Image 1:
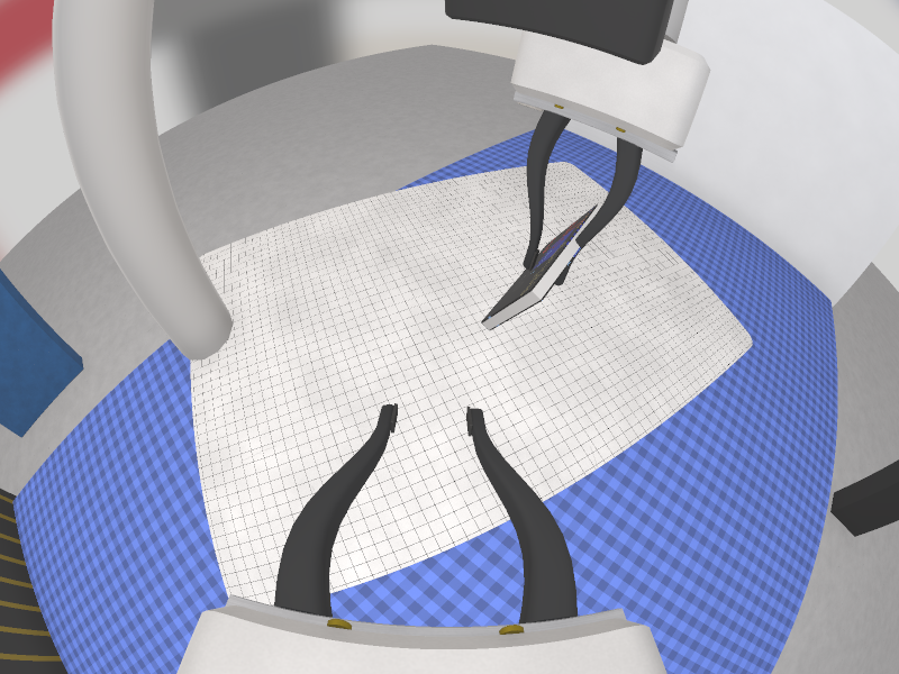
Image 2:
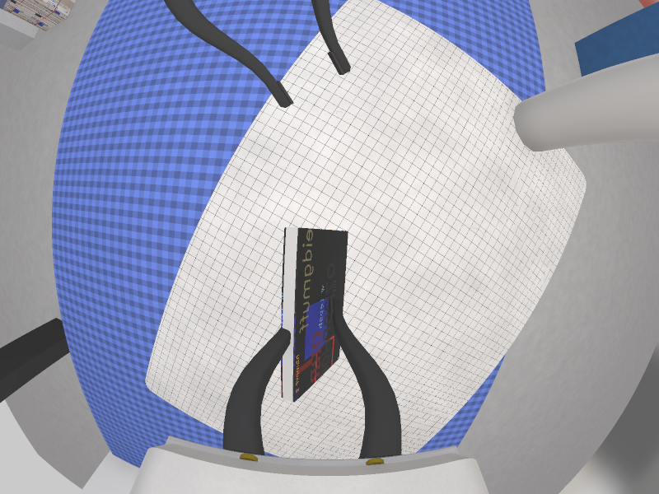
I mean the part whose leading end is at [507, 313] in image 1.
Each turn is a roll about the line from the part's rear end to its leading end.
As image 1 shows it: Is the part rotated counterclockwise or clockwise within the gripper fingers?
clockwise

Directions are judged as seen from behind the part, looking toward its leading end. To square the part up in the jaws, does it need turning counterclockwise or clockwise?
clockwise

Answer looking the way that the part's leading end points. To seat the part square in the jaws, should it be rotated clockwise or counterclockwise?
clockwise
